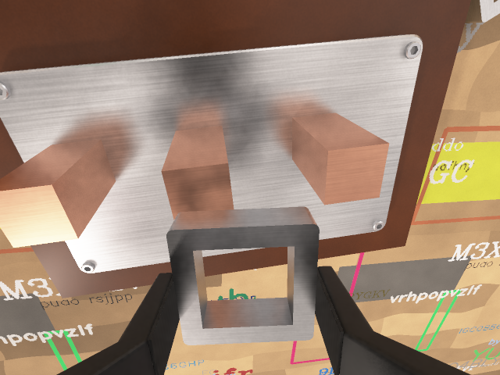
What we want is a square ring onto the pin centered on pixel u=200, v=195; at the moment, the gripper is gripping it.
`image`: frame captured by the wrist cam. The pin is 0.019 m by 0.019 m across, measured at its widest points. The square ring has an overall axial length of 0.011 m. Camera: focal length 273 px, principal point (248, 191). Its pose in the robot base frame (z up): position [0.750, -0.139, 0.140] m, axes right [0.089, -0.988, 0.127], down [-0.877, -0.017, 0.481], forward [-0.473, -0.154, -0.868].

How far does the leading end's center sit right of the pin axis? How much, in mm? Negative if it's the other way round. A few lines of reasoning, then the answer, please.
Leading end at (245, 265), pin at (200, 195)
Gap along the axis ≈ 13.8 mm
Pushed straight on, it lands at (240, 235)
Its miss has a component of 36.9 px right
Scale that way ≈ 3.14 px/mm
Offset = 36.9 / 3.14 = 11.8 mm
Answer: 11.8

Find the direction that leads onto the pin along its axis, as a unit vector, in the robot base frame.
[0.00, 0.00, -1.00]

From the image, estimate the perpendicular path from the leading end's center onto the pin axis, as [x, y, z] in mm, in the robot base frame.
[15.3, 13.4, 0.0]

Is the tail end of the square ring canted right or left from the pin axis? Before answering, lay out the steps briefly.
Leading end at (245, 265)
10 mm back along its center line: (245, 288)
If it were straight, that would be at (250, 292)
The difference has a component of 4.2 px left
At about 3.84 px/mm, that's 4.2 / 3.84 = 1.1 mm
Its tail end leans asin(1.1 / 10) = 6° that way, so its leading end points right
Answer: Left

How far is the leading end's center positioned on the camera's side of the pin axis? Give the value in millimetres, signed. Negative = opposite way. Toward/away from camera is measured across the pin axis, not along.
-16.7

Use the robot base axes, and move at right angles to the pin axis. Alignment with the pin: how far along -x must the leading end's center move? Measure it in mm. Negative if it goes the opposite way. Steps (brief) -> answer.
Move right ≈ -11.7 mm, along [0.11, -0.99, 0.00]
Move farther from the camera ≈ -16.7 mm, along [-0.99, -0.11, 0.00]
x: -11.7 × 0.11 + -16.7 × -0.99 = 15.2 mm
Answer: -15.2

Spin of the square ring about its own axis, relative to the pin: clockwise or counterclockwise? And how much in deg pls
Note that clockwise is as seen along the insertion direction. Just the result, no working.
Clockwise, 3°

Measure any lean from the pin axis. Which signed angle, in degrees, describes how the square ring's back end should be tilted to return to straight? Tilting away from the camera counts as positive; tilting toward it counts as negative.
+9°

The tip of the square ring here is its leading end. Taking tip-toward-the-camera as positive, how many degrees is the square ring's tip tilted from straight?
-9 degrees

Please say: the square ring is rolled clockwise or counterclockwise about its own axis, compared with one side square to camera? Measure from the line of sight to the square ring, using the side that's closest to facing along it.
Counterclockwise
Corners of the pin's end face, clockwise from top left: (161, 171), (228, 163), (234, 217), (175, 225)
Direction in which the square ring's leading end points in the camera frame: [-0.01, -0.34, 0.94]
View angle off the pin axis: 30°
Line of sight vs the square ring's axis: 35°
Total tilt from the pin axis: 11°
